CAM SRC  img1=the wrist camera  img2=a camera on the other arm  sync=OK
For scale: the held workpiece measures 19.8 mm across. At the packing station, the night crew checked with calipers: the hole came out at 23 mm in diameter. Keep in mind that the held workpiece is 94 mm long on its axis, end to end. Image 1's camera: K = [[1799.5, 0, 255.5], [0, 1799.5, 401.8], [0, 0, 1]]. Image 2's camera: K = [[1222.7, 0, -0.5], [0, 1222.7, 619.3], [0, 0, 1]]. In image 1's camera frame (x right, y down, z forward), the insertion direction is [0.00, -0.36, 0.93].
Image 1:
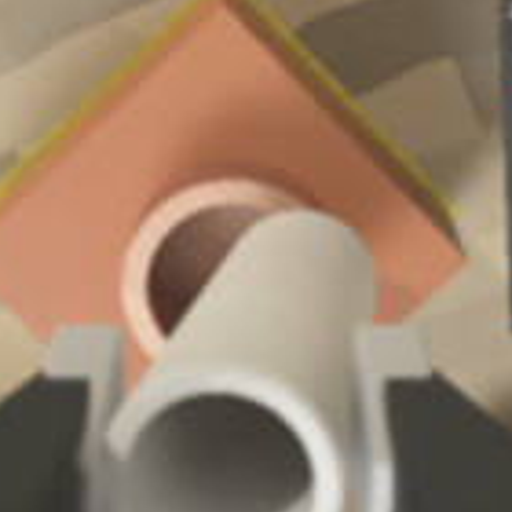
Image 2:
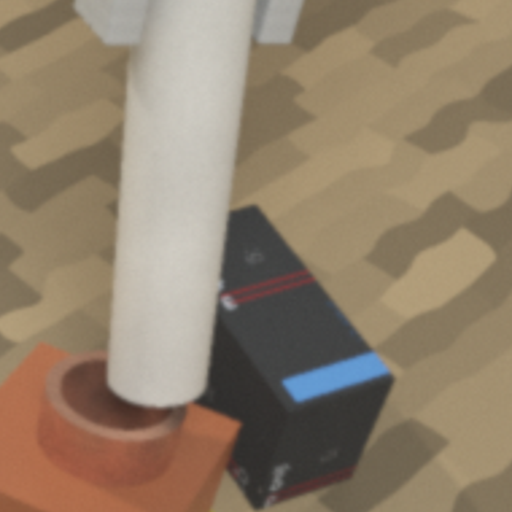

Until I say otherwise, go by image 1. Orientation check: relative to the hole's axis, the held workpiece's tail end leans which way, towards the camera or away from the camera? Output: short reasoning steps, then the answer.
Tip at [300, 286]
50 mm back along its center line: [267, 368]
If it were straight, that would be at [312, 430]
The difference has a component of 60.0 px towards the camera
At about 9.05 px/mm, that's 60.0 / 9.05 = 6.6 mm
Its tail end leans asin(6.6 / 50) = 8° that way, so its tip points away from the camera
So: towards
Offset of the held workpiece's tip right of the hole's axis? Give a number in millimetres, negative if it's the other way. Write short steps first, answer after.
Tip at [300, 286], hole at [233, 288]
Gap along the axis ≈ 1.7 mm
Pushed straight in, it lands at [300, 282]
Its miss has a component of 67.5 px right
Scale that way ≈ 7.65 px/mm
Offset = 67.5 / 7.65 = 8.8 mm
So: 8.8
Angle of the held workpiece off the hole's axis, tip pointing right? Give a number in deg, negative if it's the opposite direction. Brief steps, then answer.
Tip at [300, 286]
50 mm back along its center line: [267, 368]
If it were straight, that would be at [312, 430]
The difference has a component of 43.8 px left
At about 9.69 px/mm, that's 43.8 / 9.69 = 4.5 mm
Its tail end leans asin(4.5 / 50) = 5° that way, so its tip points right
So: 5
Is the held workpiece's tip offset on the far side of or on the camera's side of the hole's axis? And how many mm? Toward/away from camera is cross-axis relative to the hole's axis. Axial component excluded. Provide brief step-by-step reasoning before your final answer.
Image 1: tip at [300, 286], hole at [233, 288]
Image 2: tip at [156, 379], hole at [116, 393]
Let g be the gap along the axis, d the offset away from image 1's camera, and s the offset to the right in image 1
s ≈ 8.8 mm
In image 1 it looks -0.7 mm out along the axis: 0.3 g + 0.95 d - 0.06 s = -0.7
In image 2 it looks 4.5 mm out along the axis: 0.82 g - 0.49 d + 0.31 s = 4.5
Solving: g = 1.7 mm, d = -0.7 mm
So: camera's side, 0.7 mm
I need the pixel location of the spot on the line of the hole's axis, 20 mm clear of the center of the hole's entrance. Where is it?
[231, 338]
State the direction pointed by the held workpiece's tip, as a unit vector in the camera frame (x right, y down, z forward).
[0.09, -0.23, 0.97]
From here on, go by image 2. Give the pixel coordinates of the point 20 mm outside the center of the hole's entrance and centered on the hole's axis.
[138, 307]
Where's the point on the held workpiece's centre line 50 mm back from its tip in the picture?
[181, 128]
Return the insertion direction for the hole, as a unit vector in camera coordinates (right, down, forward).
[-0.13, 0.67, 0.73]
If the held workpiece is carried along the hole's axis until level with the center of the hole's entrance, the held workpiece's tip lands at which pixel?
[154, 386]
